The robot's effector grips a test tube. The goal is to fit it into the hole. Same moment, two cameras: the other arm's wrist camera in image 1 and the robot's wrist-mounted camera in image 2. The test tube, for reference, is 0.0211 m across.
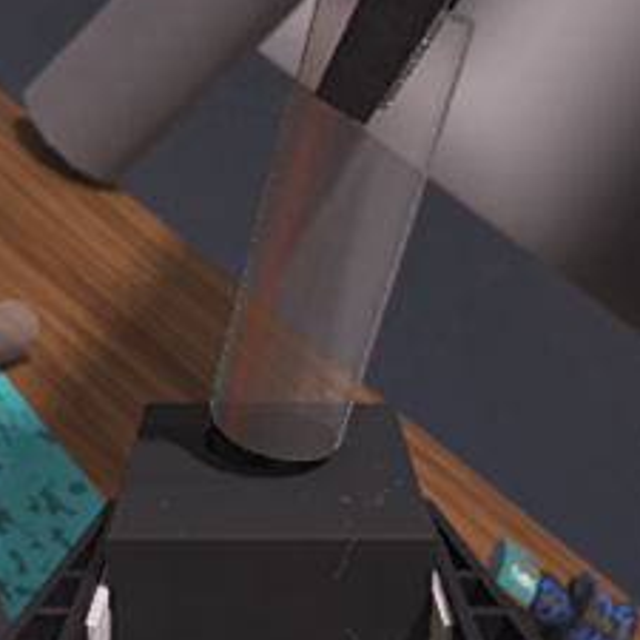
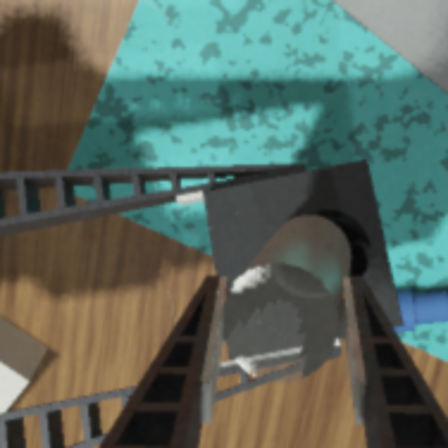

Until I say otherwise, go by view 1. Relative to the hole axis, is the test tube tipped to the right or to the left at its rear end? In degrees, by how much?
Right, 14.2°

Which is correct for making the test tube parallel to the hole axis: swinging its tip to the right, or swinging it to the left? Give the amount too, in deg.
Right, 14.2°

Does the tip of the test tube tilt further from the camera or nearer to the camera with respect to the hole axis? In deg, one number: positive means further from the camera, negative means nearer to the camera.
6.3

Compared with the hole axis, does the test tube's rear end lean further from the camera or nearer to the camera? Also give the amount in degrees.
Nearer, 6.3°

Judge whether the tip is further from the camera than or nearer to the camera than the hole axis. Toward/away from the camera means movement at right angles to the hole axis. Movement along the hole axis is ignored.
Nearer

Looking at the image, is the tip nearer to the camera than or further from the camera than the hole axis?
Nearer

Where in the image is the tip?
(274, 426)

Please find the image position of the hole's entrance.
(270, 438)

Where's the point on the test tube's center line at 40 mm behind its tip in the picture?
(344, 188)

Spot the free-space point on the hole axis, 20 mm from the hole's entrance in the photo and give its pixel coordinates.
(270, 321)

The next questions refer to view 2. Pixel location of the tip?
(309, 255)

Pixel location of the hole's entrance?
(329, 251)

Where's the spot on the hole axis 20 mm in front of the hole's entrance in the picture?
(329, 243)

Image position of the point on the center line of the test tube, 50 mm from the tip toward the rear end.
(289, 301)

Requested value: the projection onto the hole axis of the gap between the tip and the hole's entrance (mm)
4.4 mm

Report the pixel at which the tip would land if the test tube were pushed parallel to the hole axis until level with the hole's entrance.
(310, 257)

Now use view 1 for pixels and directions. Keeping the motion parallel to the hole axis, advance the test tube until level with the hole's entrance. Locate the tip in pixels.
(274, 452)

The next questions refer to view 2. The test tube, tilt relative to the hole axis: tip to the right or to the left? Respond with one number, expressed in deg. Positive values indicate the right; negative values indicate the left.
3.4

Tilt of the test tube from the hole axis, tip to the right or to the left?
Right
